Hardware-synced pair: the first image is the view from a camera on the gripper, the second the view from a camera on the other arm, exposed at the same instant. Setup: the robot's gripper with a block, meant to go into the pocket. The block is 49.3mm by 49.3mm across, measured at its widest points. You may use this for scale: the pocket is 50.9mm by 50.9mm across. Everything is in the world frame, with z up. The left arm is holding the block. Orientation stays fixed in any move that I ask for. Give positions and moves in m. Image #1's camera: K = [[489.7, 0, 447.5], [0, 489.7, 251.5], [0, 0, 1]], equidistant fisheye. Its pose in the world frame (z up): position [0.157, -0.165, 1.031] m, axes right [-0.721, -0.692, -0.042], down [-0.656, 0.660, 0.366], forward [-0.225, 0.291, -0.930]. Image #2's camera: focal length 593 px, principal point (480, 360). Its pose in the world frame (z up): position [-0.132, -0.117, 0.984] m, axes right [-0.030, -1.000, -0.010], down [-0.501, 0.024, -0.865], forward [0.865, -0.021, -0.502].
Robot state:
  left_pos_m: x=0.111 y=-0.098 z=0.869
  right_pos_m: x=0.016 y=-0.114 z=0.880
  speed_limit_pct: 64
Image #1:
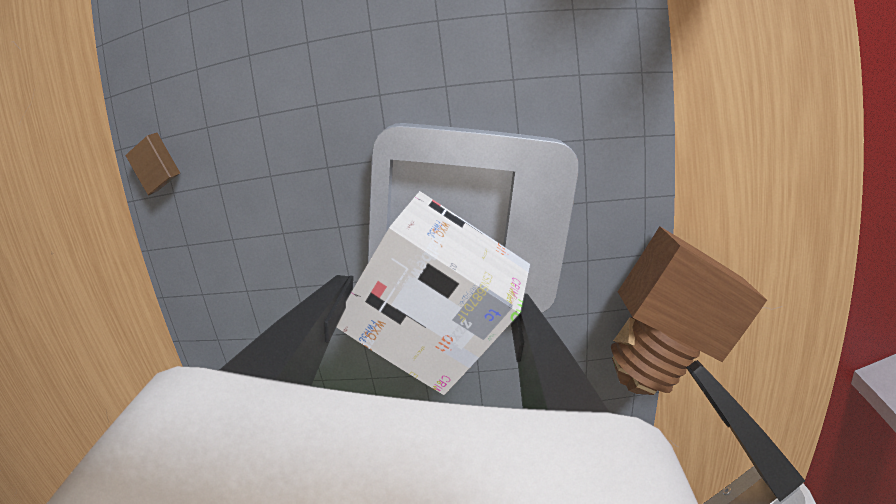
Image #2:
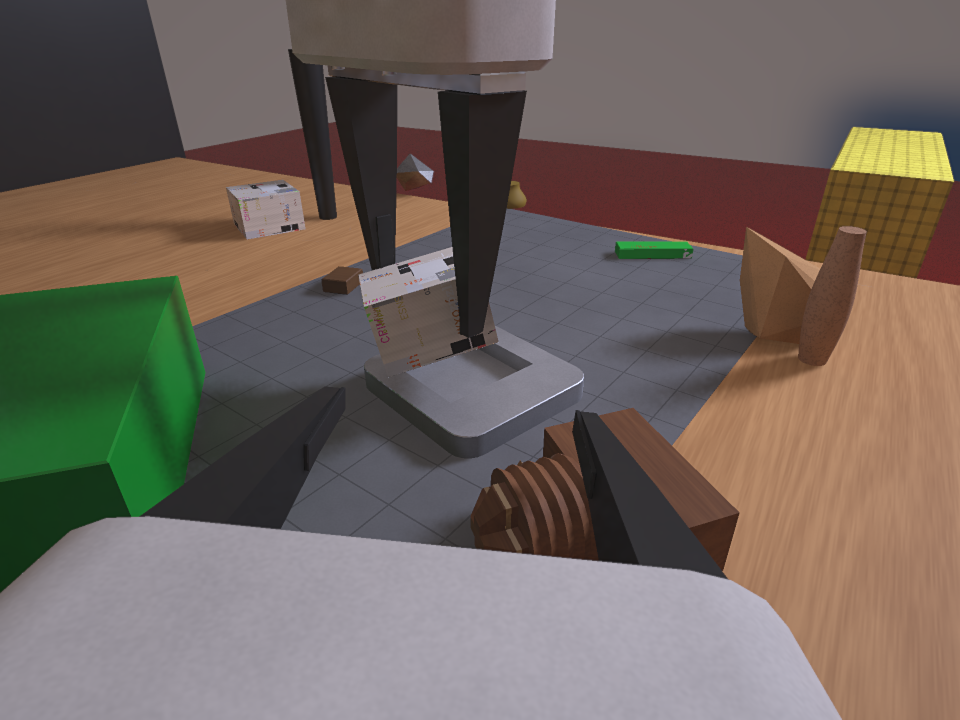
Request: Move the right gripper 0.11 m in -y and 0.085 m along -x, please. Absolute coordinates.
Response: x=-0.069 y=-0.224 z=0.880
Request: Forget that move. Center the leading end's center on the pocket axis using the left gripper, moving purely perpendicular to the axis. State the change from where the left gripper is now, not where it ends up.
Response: x=0.009 y=-0.011 z=0.000
